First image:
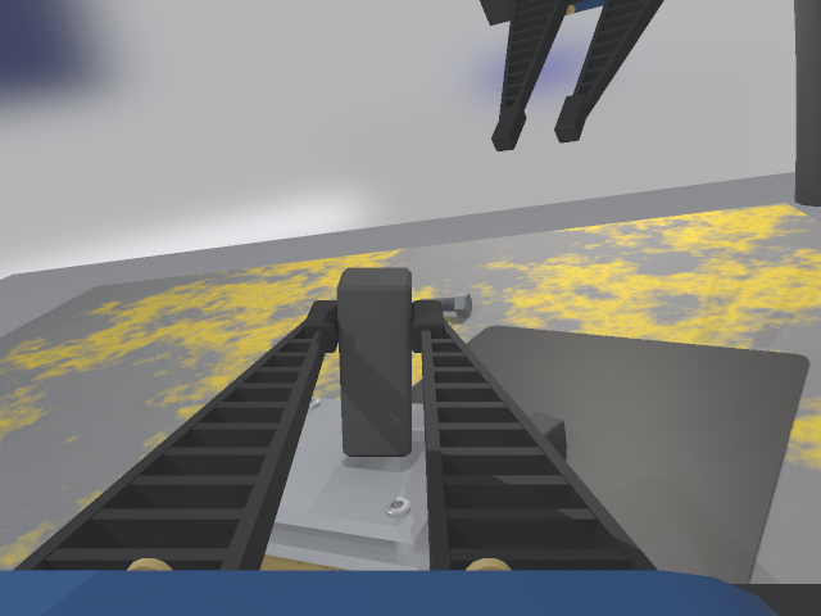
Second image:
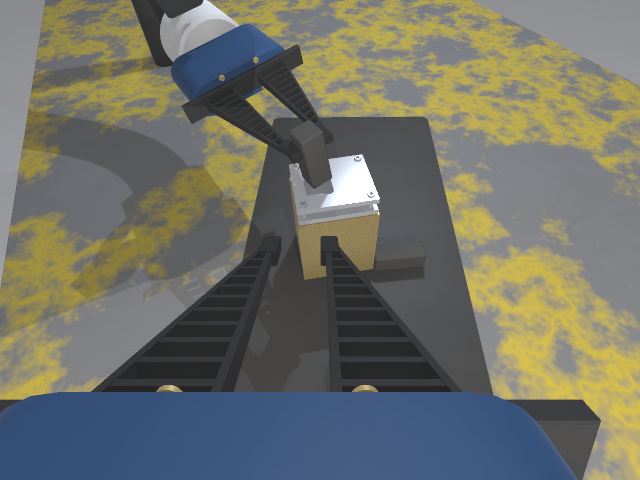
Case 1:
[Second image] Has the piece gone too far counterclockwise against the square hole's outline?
Yes
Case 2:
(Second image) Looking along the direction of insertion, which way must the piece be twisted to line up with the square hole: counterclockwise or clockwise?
clockwise
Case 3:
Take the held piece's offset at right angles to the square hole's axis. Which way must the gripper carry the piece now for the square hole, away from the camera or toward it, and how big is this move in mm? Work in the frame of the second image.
Toward the camera, 4 mm.
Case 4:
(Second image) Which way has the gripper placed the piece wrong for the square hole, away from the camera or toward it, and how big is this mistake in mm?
Away from the camera, 4 mm.
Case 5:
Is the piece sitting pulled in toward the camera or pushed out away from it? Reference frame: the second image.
Pushed out away from the camera, 4 mm.
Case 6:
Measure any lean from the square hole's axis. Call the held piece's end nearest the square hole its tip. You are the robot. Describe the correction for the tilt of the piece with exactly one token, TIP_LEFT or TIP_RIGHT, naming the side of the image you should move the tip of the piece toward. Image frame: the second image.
TIP_LEFT
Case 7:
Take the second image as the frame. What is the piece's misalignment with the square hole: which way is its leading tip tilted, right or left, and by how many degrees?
Right, 8.1 degrees
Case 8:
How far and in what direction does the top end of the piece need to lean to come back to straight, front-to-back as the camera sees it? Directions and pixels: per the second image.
5.5° away from the camera
